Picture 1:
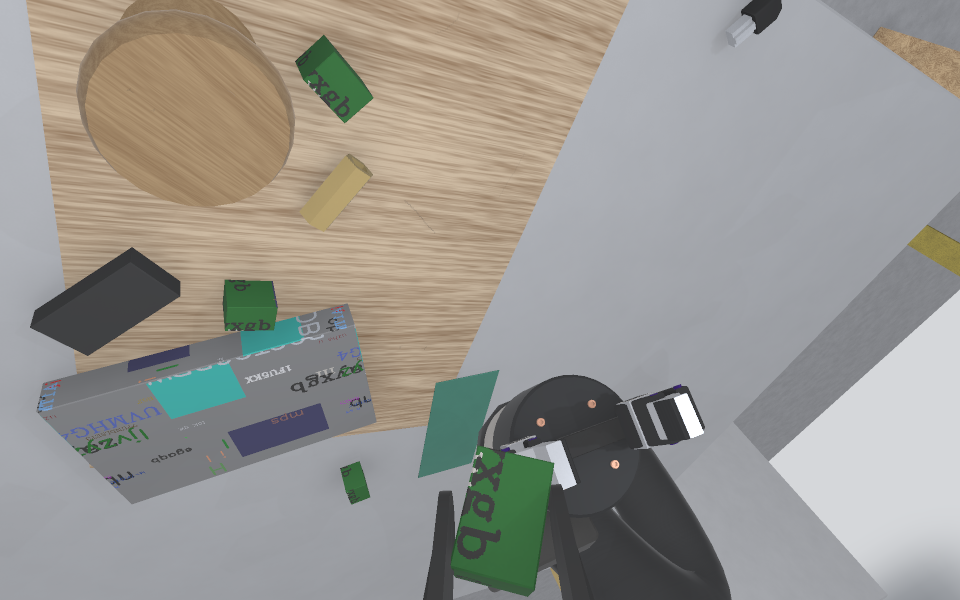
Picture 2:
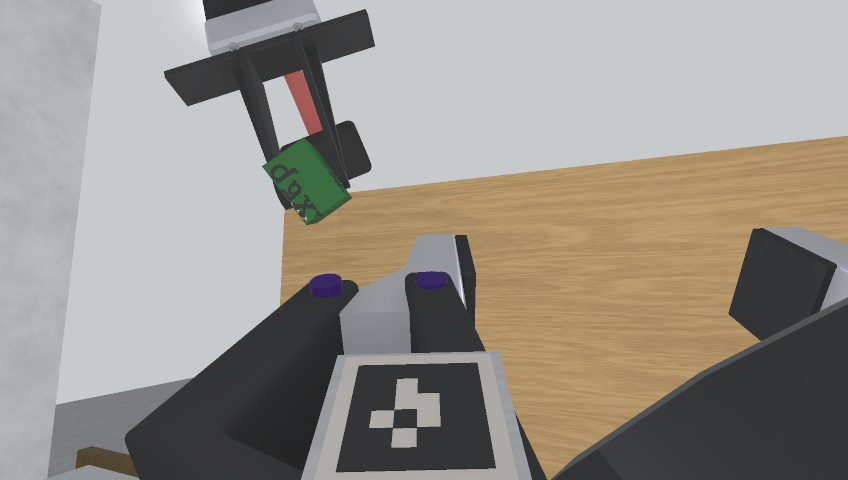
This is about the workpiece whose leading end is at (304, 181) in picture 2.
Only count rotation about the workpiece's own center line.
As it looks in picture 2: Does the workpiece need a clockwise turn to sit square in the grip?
Yes
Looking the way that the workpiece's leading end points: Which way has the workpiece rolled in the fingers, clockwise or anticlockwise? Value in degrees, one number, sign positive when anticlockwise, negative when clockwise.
-16
